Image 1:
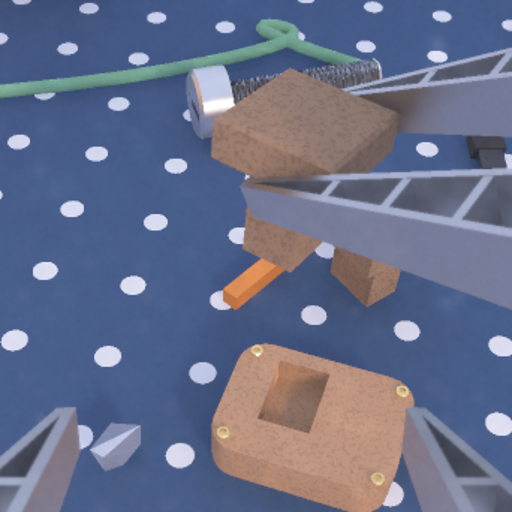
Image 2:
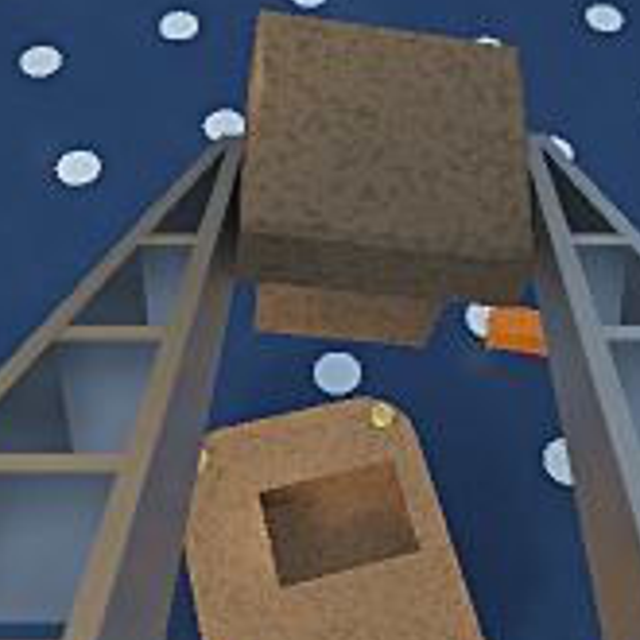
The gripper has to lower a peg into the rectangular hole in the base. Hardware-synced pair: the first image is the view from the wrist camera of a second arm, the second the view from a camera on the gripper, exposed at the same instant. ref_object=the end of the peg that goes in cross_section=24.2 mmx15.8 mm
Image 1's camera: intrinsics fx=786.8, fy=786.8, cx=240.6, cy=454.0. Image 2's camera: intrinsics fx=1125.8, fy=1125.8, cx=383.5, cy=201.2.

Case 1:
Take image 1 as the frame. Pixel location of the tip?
(289,239)

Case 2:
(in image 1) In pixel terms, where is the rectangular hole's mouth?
(294,395)

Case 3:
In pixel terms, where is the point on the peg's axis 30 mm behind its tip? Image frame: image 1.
(305,141)

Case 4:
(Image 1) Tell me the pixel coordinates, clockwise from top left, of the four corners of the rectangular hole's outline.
(280,360), (329,374), (309,433), (257,418)

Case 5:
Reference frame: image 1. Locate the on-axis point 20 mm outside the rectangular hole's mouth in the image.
(299,361)

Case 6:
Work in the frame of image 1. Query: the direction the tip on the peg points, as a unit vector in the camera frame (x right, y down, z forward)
[-0.08, 0.61, 0.79]

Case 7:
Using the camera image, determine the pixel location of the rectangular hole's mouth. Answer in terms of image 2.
(338,521)

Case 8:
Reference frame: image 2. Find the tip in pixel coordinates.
(341,291)

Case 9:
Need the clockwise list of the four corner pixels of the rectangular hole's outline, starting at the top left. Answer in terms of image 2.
(257,492), (392,458), (421,550), (280,588)

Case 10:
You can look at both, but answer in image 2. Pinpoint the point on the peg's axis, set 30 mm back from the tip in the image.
(381,163)

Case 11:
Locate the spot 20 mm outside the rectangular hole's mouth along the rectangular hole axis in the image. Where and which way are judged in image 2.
(342,481)

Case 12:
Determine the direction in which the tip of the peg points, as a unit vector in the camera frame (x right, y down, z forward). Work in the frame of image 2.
[-0.20, 0.59, 0.78]

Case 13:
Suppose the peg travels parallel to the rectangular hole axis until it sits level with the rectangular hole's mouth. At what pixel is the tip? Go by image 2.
(327,484)

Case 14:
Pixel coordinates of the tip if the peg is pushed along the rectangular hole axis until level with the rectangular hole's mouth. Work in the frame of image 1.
(273,390)

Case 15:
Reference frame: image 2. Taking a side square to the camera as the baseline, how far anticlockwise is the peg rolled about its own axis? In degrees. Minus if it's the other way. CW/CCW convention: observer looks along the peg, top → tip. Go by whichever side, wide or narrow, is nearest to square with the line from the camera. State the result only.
14

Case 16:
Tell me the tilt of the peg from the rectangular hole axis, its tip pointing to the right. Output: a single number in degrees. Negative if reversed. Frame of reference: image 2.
-7

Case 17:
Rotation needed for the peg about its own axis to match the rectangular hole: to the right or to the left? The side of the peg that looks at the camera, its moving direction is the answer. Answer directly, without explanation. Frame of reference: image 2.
right

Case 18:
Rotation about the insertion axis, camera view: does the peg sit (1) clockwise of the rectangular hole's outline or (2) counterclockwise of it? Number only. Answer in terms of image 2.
1

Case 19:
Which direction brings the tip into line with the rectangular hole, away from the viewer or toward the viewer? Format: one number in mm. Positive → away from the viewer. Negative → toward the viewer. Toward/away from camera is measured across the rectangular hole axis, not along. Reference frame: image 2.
-7.2

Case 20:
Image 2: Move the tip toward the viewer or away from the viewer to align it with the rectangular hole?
toward

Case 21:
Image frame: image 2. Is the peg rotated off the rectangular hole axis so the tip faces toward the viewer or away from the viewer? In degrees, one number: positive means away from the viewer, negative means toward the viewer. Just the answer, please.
-1

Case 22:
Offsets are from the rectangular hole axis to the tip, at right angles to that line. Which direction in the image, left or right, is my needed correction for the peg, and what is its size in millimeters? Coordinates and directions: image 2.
Right, 2.8 mm

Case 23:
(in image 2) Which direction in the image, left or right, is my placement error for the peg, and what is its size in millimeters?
Left, 2.8 mm
